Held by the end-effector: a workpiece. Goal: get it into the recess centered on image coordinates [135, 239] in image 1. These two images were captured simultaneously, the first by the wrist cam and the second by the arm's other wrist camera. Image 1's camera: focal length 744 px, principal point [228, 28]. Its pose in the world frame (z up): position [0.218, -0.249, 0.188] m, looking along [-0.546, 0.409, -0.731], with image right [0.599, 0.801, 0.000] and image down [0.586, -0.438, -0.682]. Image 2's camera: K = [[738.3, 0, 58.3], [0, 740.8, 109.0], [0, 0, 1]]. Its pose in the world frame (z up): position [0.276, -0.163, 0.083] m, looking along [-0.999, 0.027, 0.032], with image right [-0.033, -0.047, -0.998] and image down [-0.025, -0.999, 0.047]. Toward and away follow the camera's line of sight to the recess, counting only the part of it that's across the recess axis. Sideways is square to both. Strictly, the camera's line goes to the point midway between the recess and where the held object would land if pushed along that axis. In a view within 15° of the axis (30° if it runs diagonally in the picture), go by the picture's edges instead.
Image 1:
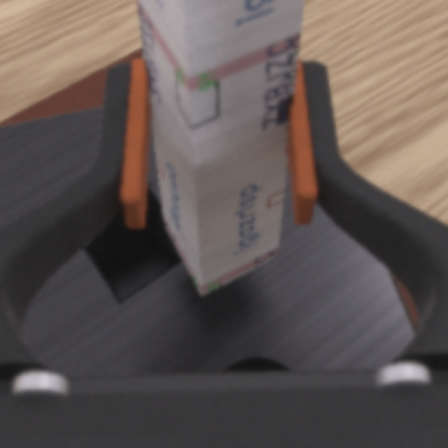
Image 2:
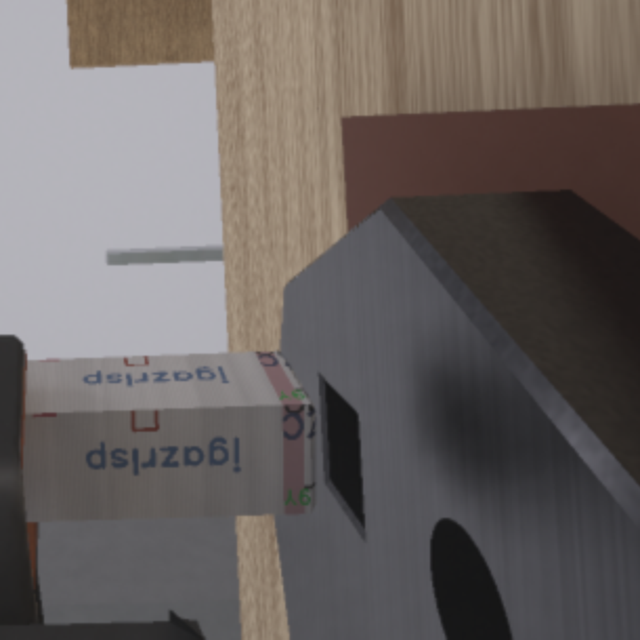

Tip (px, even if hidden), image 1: [220, 242]
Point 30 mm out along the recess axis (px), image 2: [164, 456]

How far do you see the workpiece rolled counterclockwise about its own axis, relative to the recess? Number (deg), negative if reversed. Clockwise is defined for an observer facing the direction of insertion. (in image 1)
-8

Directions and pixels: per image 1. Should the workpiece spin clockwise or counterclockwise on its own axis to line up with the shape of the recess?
Counterclockwise

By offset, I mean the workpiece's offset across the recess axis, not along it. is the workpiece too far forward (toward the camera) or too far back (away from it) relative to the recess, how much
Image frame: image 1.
too far forward, 8.8 mm

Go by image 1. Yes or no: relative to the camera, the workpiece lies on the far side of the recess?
No
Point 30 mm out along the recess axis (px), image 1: [121, 161]
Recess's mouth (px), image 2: [340, 450]

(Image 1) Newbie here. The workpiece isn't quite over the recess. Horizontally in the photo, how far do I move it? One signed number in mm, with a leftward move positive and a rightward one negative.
+17.0 mm

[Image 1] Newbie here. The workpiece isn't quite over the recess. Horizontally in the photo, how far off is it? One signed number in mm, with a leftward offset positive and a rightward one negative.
-17.0 mm

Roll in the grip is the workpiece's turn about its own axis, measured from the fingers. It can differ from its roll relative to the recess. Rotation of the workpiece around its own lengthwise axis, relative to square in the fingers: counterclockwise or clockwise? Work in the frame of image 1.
Counterclockwise
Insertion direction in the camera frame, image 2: [1.00, -0.05, -0.03]
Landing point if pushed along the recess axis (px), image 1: [220, 267]
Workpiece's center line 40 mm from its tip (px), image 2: [34, 435]
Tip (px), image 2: [300, 426]

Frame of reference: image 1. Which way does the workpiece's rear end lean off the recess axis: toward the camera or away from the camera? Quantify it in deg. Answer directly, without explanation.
0 degrees
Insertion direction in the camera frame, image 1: [0.00, 0.68, 0.73]
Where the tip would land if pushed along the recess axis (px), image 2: [373, 424]
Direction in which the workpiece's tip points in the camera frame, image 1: [0.00, 0.68, 0.73]

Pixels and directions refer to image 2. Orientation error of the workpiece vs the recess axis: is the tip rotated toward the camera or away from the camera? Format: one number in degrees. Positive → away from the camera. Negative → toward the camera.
0

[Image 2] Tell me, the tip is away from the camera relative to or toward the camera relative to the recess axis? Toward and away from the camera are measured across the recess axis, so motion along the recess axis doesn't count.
Toward

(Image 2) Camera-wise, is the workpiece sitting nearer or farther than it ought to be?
nearer
